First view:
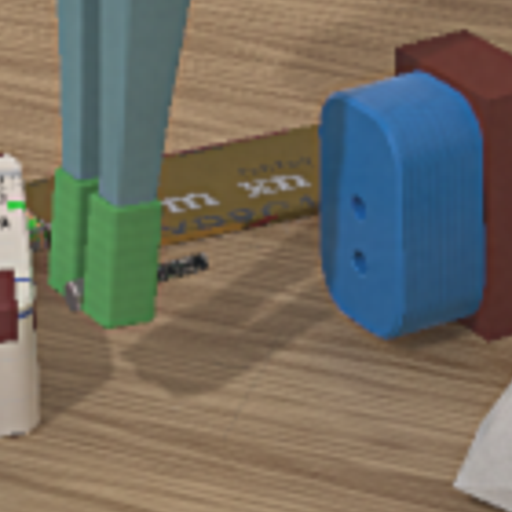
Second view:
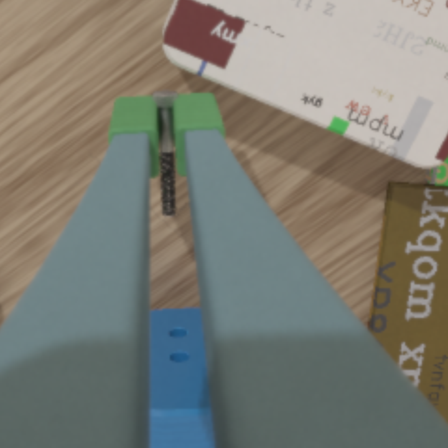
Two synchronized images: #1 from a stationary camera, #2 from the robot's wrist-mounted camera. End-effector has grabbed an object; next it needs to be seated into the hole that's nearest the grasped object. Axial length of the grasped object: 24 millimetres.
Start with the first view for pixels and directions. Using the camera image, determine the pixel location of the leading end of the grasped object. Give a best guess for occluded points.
(204, 261)
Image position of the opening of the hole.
(358, 208)
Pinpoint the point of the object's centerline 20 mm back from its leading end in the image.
(91, 291)
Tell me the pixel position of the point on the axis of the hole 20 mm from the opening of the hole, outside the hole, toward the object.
(252, 237)
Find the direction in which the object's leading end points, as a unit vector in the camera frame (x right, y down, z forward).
[0.88, -0.14, 0.45]
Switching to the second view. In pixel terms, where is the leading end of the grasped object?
(168, 214)
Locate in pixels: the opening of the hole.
(179, 356)
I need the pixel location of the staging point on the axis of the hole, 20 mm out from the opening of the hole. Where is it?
(174, 261)
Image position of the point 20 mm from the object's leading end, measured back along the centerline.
(165, 111)
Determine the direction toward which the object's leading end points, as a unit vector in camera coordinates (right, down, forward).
[0.04, 0.98, 0.20]
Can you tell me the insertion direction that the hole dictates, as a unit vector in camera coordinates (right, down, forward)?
[0.05, 0.98, 0.20]
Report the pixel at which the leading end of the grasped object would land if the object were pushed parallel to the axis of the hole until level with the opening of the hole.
(176, 352)
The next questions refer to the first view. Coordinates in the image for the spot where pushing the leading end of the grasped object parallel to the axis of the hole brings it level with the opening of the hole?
(361, 217)
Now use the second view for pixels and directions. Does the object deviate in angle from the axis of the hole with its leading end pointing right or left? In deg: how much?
Left, 1 degree
